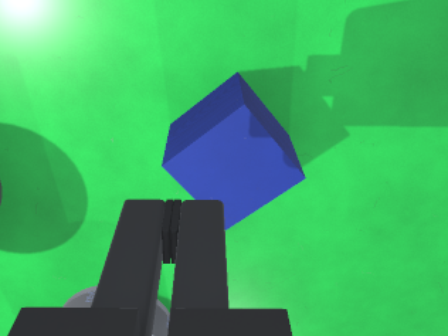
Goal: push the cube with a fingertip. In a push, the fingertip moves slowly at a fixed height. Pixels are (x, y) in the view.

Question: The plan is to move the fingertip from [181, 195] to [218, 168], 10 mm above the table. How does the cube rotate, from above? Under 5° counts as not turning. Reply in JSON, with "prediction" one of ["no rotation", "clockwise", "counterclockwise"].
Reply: {"prediction": "counterclockwise"}
